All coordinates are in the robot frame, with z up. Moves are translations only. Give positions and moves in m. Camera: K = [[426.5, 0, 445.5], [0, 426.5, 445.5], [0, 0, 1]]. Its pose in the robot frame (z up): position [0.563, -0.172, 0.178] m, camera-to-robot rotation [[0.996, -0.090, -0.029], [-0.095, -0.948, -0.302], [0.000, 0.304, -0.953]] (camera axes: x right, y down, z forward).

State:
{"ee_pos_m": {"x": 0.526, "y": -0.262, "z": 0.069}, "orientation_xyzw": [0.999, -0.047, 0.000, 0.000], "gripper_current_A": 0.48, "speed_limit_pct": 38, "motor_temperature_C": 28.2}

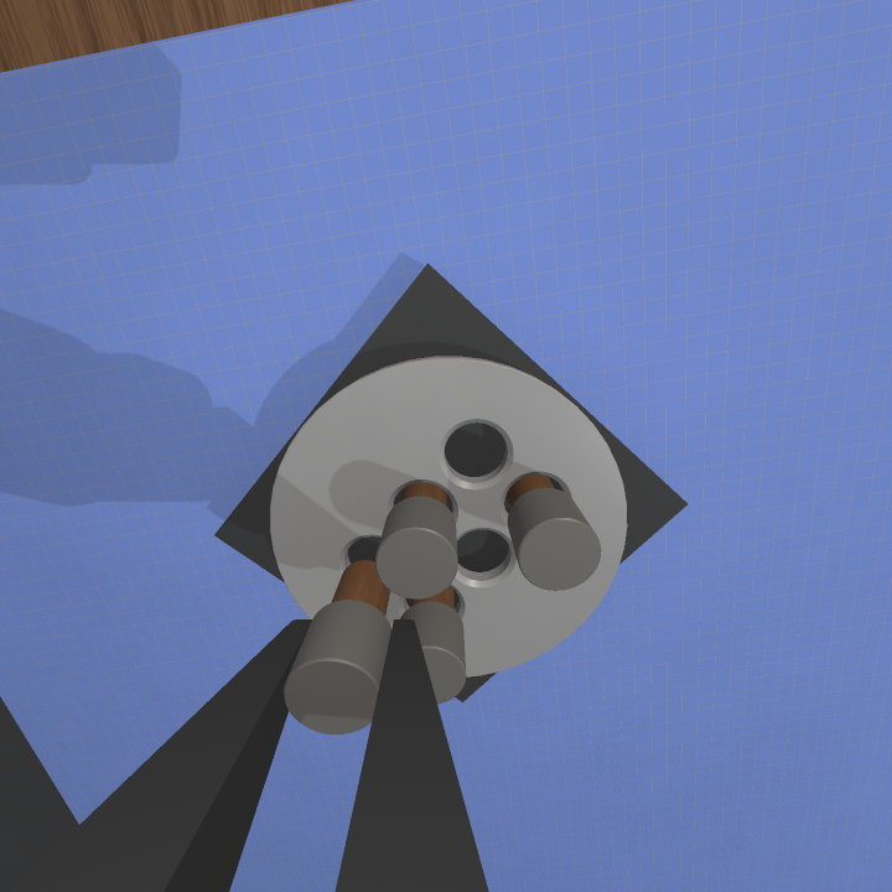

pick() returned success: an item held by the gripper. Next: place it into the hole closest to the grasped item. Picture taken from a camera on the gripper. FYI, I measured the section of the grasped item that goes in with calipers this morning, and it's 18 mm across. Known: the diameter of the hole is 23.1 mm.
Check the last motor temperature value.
28.2 C

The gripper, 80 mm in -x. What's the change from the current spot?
{"x": -0.080, "y": 0.000, "z": 0.000}

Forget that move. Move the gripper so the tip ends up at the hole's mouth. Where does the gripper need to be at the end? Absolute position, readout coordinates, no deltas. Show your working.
Now at {"x": 0.526, "y": -0.262, "z": 0.069}
Move by {"x": 0.000, "y": -0.002, "z": -0.012}
x: 0.526 + 0.000 = 0.526
y: -0.262 - 0.002 = -0.264
z: 0.069 - 0.012 = 0.057
=> {"x": 0.526, "y": -0.264, "z": 0.057}
